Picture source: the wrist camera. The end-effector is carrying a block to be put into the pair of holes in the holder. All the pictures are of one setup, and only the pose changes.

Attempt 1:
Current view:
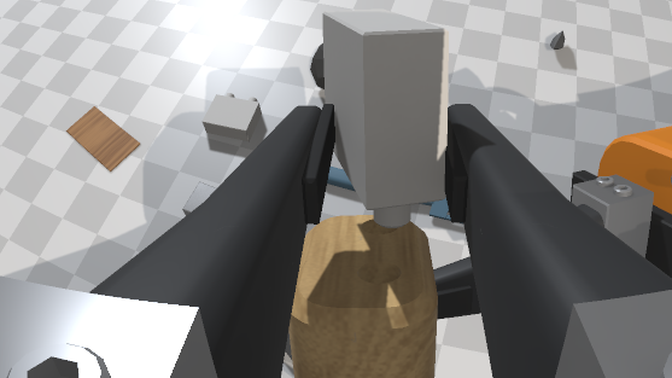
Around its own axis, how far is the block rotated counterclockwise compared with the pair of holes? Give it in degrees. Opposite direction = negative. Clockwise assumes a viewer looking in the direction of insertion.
16

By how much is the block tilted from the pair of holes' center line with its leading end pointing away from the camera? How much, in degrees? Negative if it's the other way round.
2

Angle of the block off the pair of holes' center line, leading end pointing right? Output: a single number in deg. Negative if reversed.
0

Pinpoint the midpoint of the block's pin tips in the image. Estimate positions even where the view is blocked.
(377, 199)

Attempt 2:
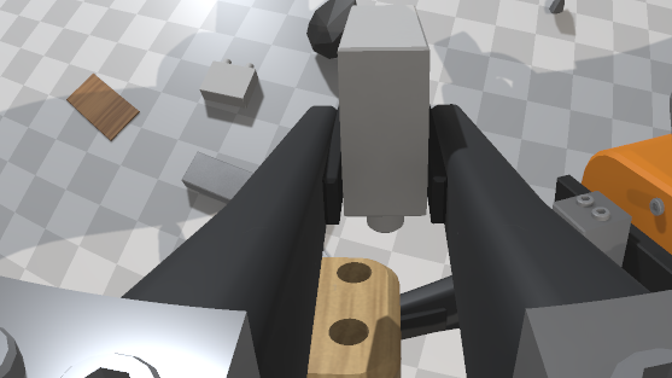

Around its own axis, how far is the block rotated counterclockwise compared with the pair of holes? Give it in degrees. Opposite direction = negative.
1

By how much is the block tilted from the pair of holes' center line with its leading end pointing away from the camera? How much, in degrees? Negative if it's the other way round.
0

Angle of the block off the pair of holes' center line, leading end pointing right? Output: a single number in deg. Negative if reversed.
0

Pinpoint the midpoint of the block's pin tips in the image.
(385, 198)

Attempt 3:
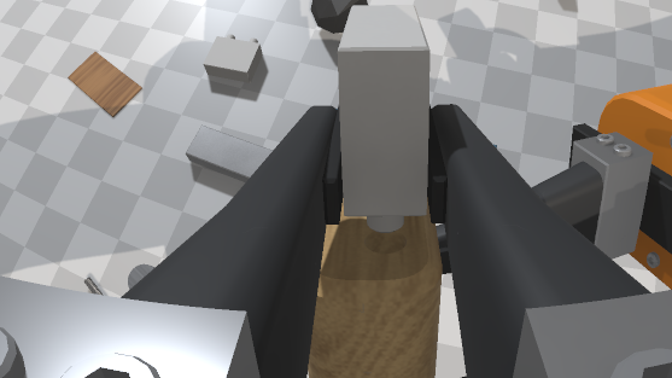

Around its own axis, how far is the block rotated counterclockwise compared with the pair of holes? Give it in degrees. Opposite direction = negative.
0

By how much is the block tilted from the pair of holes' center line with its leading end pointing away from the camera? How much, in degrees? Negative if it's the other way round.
0

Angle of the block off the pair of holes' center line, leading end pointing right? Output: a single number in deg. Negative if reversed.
0

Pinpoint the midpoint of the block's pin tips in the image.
(385, 198)

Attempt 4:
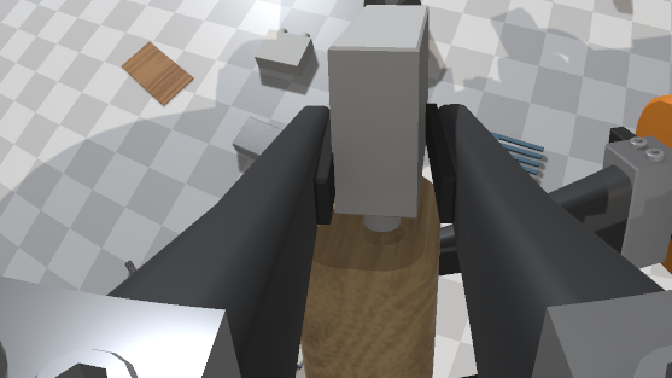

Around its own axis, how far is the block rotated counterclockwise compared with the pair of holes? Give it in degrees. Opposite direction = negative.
0

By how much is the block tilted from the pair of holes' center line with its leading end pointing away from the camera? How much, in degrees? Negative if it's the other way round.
0

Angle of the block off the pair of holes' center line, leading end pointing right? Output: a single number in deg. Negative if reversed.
0

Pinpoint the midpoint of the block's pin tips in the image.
(388, 198)

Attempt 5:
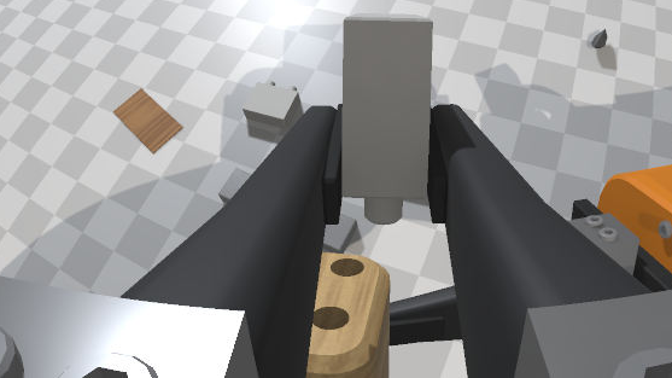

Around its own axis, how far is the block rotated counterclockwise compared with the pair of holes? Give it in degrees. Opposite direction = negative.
7

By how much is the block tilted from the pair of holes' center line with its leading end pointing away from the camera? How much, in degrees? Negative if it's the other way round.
-6

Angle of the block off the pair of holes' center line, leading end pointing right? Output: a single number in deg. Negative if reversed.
-1

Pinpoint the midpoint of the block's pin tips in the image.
(383, 199)

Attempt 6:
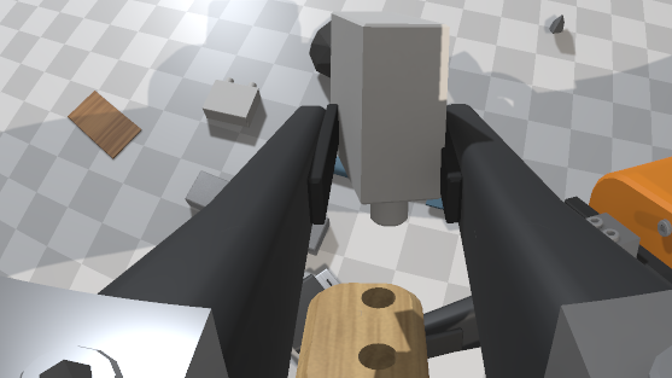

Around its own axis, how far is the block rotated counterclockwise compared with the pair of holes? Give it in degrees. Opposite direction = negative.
13

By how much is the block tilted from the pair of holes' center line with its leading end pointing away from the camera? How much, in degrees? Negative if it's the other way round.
-6

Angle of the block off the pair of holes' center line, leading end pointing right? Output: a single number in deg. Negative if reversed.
-2

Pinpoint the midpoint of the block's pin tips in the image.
(377, 199)

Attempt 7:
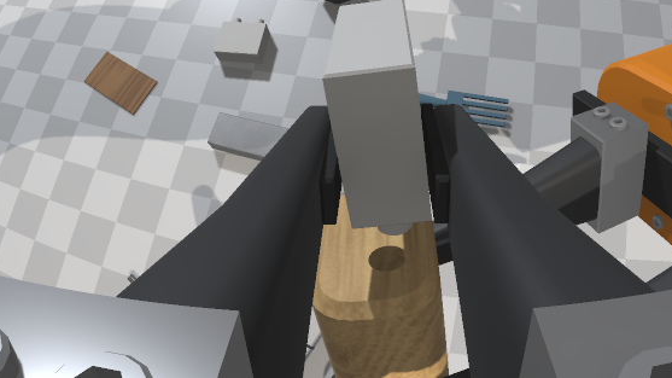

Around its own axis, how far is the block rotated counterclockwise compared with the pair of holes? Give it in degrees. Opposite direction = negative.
0

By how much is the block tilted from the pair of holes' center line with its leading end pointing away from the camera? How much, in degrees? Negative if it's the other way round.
0

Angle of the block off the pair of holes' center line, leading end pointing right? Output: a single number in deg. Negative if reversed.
0

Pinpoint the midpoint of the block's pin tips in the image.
(394, 196)

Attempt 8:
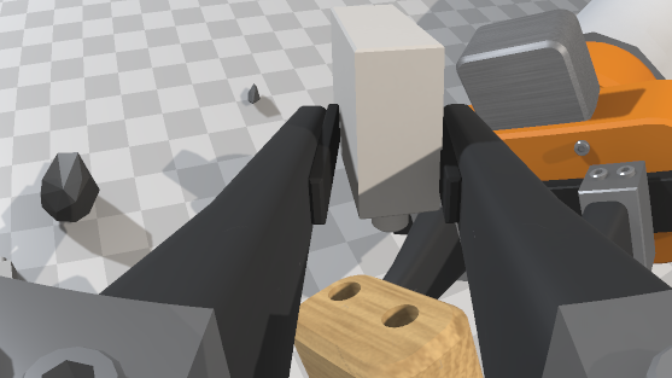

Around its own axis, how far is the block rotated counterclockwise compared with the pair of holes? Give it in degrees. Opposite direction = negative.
-31

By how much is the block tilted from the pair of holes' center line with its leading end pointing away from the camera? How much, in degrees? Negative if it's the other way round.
10

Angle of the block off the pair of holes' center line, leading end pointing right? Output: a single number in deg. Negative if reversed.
-13

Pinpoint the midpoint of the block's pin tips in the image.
(380, 198)
